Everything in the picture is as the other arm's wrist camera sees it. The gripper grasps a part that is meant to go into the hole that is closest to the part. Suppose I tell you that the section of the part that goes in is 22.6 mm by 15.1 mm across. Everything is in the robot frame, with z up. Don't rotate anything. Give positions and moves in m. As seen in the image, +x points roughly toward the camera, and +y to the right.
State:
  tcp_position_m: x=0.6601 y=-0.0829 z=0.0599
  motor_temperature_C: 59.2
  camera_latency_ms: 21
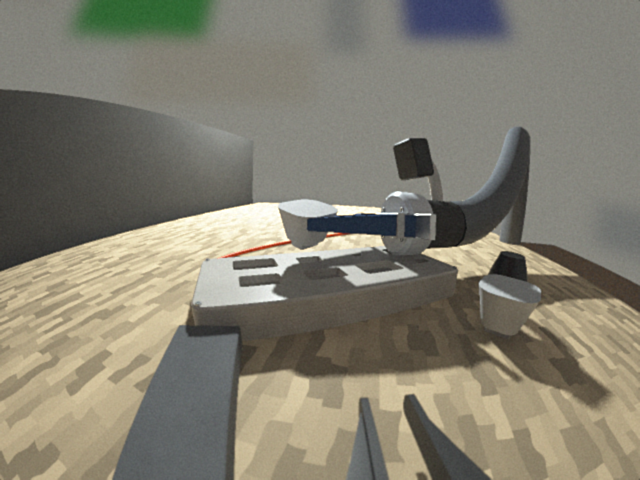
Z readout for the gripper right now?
0.0599 m
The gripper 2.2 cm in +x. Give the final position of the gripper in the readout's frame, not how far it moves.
x=0.6821 y=-0.0829 z=0.0599
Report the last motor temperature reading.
59.2 C
